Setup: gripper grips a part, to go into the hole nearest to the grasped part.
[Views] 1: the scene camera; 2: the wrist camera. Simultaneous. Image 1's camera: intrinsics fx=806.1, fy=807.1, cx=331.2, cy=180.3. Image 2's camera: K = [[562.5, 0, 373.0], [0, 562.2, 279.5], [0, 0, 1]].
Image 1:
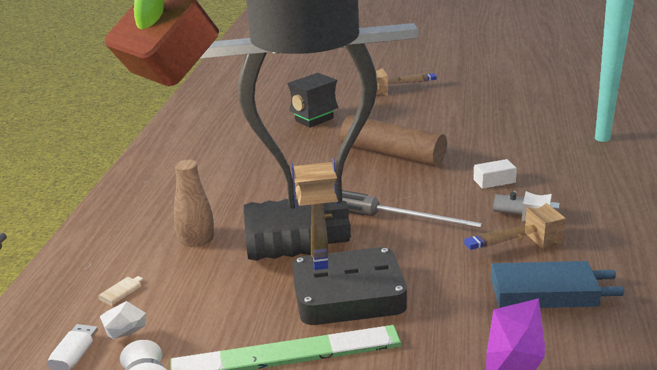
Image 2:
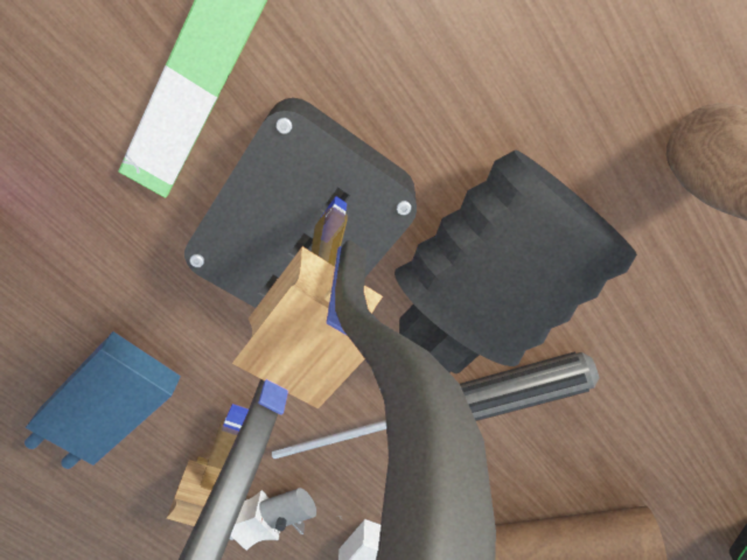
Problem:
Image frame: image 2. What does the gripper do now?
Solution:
It's lined up and straight, so guide it straight in.
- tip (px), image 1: (321,267)
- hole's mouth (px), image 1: (321,274)
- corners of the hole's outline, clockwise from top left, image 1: (314,273), (328,271), (329,275), (314,277)
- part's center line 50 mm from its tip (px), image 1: (316,199)
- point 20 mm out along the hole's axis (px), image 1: (320,248)
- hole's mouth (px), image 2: (335,202)
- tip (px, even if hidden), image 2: (333,210)
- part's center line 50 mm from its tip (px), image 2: (315,300)
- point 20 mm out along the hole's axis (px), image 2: (329,231)
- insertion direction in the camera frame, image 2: [0.02, -0.53, 0.85]
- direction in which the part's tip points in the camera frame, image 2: [0.02, -0.53, 0.85]
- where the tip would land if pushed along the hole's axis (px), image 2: (334,202)
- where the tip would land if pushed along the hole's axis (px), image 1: (321,274)
